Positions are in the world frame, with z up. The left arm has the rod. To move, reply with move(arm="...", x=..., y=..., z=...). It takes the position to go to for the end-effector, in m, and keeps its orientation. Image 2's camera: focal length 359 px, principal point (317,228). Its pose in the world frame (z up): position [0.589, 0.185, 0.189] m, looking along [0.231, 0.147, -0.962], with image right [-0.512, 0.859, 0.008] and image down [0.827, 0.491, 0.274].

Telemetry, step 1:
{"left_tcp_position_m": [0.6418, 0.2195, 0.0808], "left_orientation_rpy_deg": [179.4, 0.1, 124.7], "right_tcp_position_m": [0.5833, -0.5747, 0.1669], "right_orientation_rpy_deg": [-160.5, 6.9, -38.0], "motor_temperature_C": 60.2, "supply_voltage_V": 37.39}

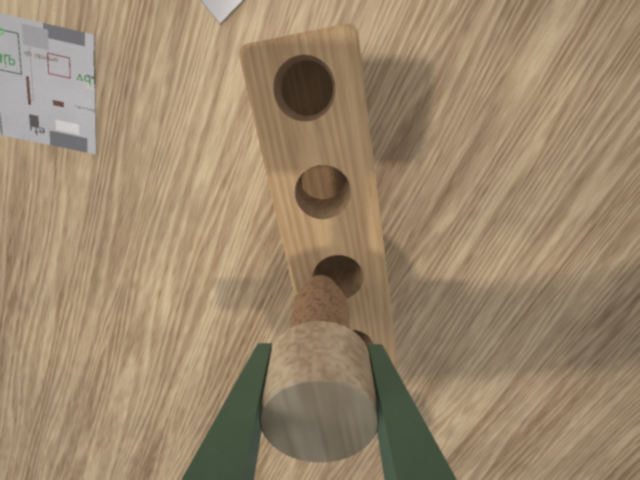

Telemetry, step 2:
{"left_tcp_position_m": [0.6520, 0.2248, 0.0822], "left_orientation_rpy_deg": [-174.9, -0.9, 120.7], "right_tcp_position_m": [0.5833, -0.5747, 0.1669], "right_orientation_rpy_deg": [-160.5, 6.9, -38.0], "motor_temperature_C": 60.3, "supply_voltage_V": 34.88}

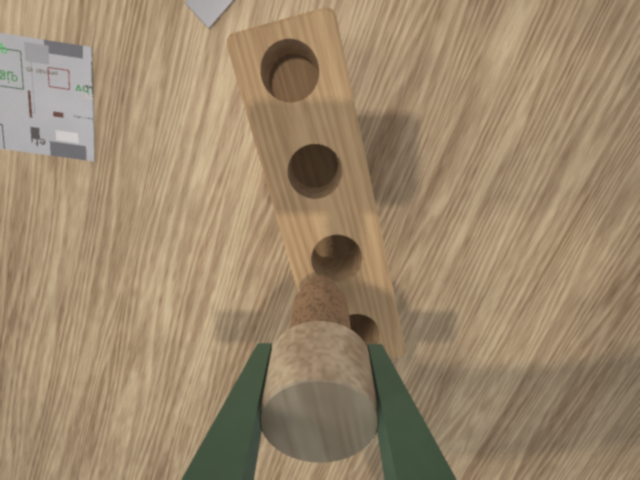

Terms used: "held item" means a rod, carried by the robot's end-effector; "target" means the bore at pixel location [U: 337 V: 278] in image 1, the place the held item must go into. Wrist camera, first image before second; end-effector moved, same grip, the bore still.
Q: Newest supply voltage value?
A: 34.88 V

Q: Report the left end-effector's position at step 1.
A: [0.6418, 0.2195, 0.0808]

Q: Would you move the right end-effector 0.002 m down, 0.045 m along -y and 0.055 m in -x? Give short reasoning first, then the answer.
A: Now at [0.5833, -0.5747, 0.1669]
Move by [-0.0550, -0.0450, -0.0020]
x: 0.5833 - 0.0550 = 0.5283
y: -0.5747 - 0.0450 = -0.6197
z: 0.1669 - 0.0020 = 0.1649
Answer: move(arm="right", x=0.5283, y=-0.6197, z=0.1649)
